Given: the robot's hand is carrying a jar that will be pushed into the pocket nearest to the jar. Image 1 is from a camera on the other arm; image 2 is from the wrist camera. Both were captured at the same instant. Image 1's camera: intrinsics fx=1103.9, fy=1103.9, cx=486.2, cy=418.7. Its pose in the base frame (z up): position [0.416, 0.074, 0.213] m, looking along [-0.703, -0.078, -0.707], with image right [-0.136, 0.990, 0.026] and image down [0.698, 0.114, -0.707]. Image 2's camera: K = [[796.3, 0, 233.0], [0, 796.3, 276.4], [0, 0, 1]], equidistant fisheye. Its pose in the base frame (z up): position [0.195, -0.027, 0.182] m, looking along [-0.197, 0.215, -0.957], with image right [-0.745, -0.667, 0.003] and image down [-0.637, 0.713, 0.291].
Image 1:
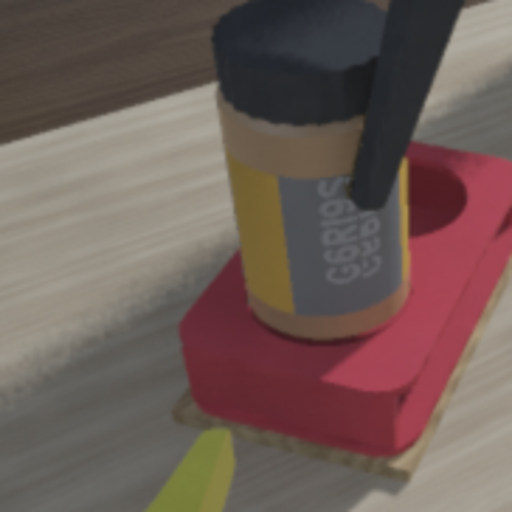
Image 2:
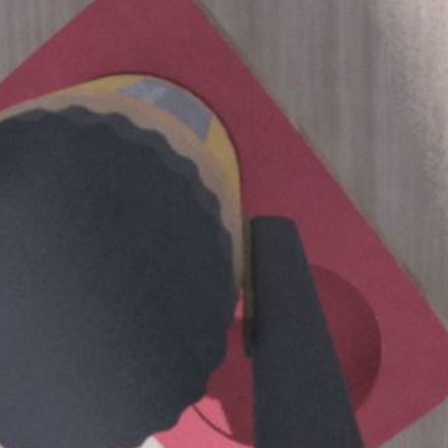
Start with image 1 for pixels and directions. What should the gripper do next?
It's lined up and straight, so slide it straight in.
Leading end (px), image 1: (329, 292)
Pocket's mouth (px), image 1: (329, 292)
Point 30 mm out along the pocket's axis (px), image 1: (320, 196)
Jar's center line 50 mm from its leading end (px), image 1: (313, 124)
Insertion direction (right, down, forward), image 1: [-0.03, 0.71, 0.71]
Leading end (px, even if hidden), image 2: (131, 182)
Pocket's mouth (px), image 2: (132, 182)
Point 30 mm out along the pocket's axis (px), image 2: (109, 214)
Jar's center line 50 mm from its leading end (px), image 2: (86, 246)
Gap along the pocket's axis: 0.2 mm
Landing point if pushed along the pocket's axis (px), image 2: (131, 181)
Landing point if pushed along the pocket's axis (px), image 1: (329, 292)
